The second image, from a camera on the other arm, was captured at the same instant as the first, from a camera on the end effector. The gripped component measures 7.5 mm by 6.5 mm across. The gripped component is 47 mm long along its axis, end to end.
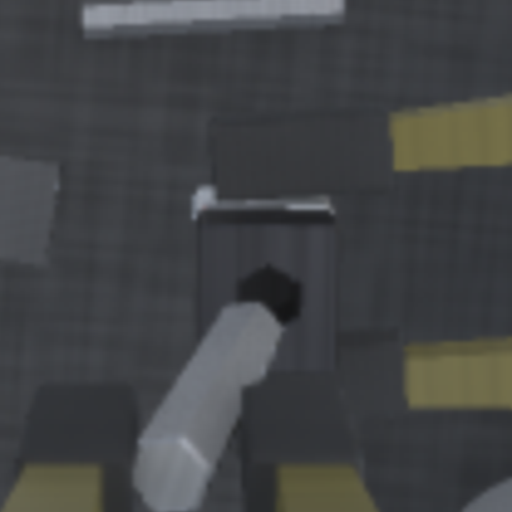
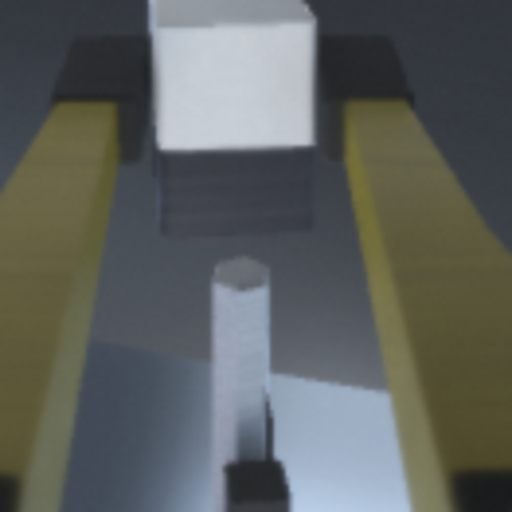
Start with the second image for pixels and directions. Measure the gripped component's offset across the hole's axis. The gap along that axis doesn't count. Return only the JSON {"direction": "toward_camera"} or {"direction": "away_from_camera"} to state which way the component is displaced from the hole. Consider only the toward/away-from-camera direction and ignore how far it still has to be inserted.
{"direction": "away_from_camera"}
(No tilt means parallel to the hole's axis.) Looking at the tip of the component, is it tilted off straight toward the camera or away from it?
Toward
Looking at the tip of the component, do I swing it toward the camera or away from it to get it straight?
Away
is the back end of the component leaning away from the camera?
yes
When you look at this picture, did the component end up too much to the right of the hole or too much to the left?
right
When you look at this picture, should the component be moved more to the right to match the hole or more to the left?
left
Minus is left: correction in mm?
-1.0 mm
